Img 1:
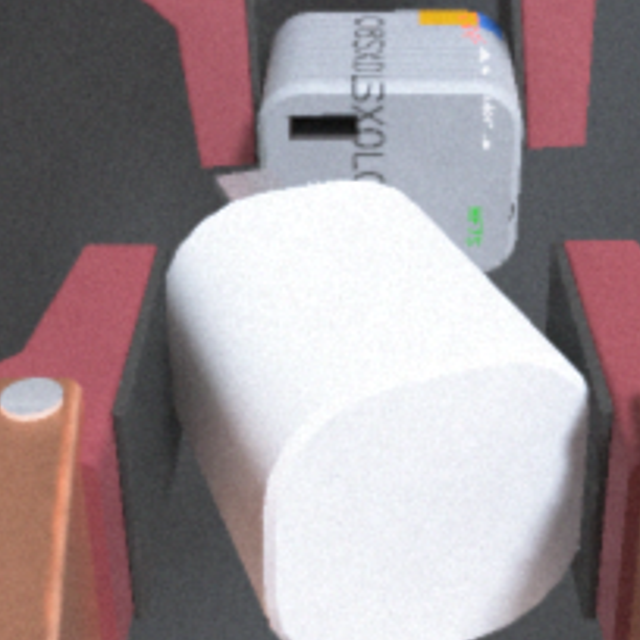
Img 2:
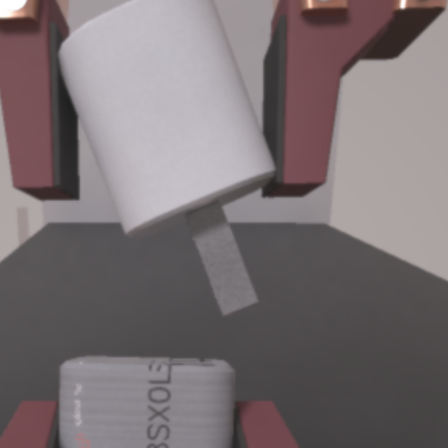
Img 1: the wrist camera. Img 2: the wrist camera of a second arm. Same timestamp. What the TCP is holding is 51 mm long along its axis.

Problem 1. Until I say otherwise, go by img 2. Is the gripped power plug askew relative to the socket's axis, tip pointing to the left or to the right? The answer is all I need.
right
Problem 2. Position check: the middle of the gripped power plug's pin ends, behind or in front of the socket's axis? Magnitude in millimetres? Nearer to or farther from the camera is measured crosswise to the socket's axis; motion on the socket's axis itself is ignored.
1.3 mm behind
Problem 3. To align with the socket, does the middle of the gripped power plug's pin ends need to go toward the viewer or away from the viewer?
toward
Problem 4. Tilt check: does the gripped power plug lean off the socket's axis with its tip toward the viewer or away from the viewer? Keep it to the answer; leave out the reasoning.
away
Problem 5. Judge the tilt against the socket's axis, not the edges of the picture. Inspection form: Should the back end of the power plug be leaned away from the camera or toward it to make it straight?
The back end should be leaned 6° away from the camera.
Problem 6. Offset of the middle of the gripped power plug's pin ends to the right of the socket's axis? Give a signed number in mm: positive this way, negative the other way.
8.5
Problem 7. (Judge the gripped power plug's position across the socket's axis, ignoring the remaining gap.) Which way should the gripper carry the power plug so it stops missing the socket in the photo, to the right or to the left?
It should carry it to the left.
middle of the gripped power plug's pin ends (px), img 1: (243, 228)
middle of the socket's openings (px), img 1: (325, 174)
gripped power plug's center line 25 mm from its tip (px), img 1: (322, 345)
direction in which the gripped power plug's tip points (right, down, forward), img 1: [-0.34, -0.38, 0.86]
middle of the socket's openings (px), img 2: (190, 362)
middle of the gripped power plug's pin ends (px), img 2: (238, 307)
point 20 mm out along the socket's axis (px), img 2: (192, 251)
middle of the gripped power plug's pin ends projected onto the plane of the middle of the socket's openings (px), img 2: (237, 363)
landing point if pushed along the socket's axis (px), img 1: (251, 181)
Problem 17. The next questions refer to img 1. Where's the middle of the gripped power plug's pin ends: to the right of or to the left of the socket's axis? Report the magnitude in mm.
8.4 mm left
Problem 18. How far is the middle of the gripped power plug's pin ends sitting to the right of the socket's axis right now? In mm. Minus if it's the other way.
-8.4
